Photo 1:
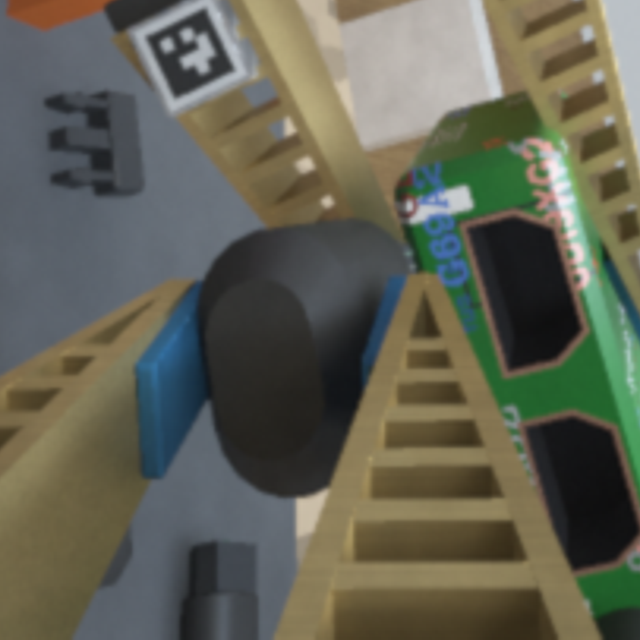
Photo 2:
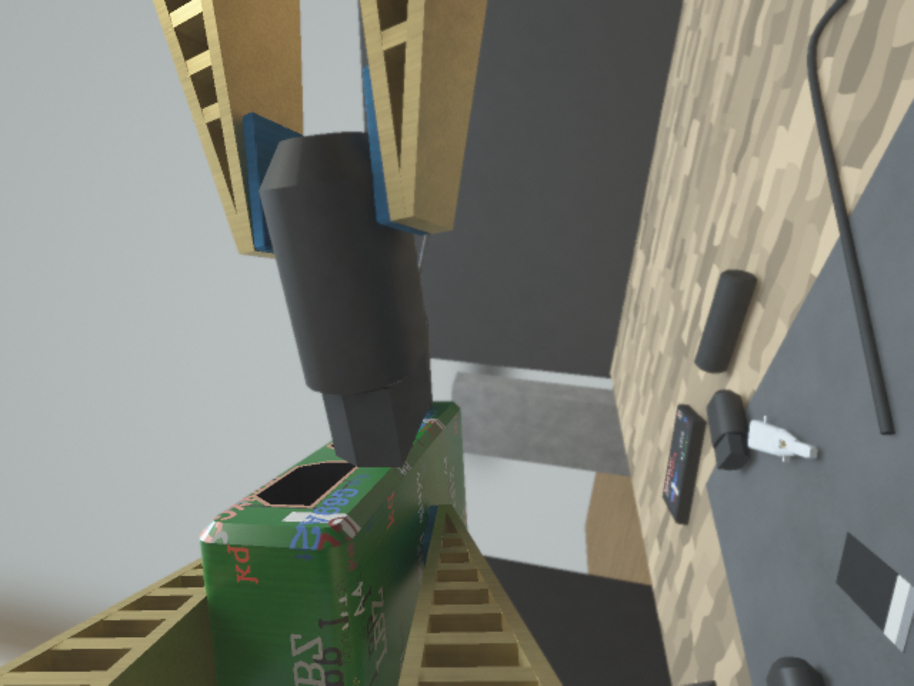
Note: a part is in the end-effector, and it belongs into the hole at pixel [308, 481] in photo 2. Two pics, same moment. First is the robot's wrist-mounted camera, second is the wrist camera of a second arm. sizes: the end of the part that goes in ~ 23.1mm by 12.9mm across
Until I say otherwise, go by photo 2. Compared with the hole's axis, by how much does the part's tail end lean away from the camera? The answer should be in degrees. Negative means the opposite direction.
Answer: -13
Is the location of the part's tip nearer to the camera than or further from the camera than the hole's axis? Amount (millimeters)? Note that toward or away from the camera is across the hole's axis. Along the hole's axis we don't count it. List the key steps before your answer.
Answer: Photo 2: leading end at [385, 431], hole at [308, 481]
Photo 1: leading end at [382, 311], hole at [527, 289]
Let g be the gap along the axis, d the offset away from photo 2's camera, and s the offset to the right in photo 2
s ≈ 15.4 mm
In photo 2 it looks 6.7 mm out along the axis: 0.95 g + 0.32 d - 0.02 s = 6.7
In photo 1 it looks -20.7 mm across the axis (right is positive): 0.78 d - 0.63 s = -20.7
Solving: g = 12.1 mm, d = -14.1 mm
Final answer: nearer, 14.1 mm
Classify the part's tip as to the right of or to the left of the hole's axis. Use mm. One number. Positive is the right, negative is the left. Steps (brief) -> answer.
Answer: Leading end at [385, 431], hole at [308, 481]
Gap along the axis ≈ 12.2 mm
Pushed straight in, it lands at [389, 495]
Its miss has a component of 80.3 px to the right
Scale that way ≈ 5.2 px/mm
Offset = 80.3 / 5.2 = 15.4 mm
Final answer: 15.4
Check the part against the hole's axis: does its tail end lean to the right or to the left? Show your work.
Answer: Leading end at [385, 431]
50 mm back along its center line: [329, 140]
If it were straight, that would be at [365, 151]
The difference has a component of 38.6 px to the left
At about 6.24 px/mm, that's 38.6 / 6.24 = 6.2 mm
Its tail end leans asin(6.2 / 50) = 7° that way, so its leading end points to the right
Final answer: left
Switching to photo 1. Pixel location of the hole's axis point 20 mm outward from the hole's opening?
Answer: [518, 342]
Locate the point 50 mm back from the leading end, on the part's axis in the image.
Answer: [264, 367]
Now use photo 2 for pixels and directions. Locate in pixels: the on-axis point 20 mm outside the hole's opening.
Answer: [299, 386]
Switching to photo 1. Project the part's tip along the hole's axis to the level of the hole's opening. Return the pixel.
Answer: [396, 281]
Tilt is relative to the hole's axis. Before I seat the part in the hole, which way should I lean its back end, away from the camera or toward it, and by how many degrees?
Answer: Away from the camera, by 13 degrees.
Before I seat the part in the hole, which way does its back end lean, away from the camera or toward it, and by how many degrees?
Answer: Toward the camera, by 13 degrees.
